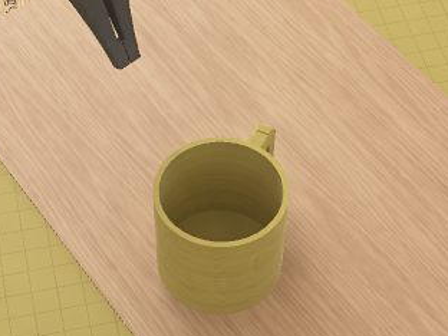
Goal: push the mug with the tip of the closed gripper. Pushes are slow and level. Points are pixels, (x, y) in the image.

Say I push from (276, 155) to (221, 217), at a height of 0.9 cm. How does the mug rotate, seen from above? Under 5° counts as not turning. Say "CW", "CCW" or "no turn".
CCW
